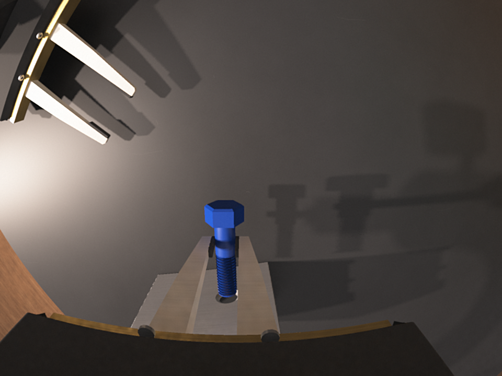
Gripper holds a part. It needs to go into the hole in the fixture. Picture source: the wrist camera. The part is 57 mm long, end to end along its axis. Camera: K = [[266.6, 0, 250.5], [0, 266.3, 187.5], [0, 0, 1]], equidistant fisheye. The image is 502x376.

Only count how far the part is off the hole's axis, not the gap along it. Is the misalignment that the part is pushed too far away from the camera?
No

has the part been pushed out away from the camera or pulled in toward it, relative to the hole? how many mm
pulled in toward the camera, 8.5 mm

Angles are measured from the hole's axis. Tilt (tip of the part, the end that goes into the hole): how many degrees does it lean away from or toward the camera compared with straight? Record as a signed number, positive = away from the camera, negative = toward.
2°

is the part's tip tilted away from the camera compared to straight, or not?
yes
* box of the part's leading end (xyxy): [218, 286, 236, 297]
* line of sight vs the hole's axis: 55 deg
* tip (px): (227, 292)
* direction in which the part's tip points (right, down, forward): [0.00, 0.97, 0.24]
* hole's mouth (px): (227, 296)
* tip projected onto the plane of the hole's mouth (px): (230, 303)
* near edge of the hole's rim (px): (229, 301)
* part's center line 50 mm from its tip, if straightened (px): (211, 217)
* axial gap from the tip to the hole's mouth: 9.0 mm
